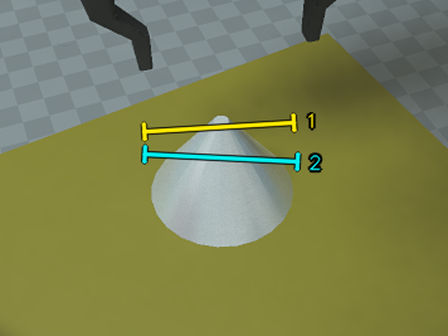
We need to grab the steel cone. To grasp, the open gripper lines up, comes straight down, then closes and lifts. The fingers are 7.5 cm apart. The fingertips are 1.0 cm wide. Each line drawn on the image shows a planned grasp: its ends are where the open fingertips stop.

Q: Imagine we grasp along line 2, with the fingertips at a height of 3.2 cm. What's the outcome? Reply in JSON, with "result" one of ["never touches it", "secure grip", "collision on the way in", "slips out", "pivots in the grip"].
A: {"result": "slips out"}
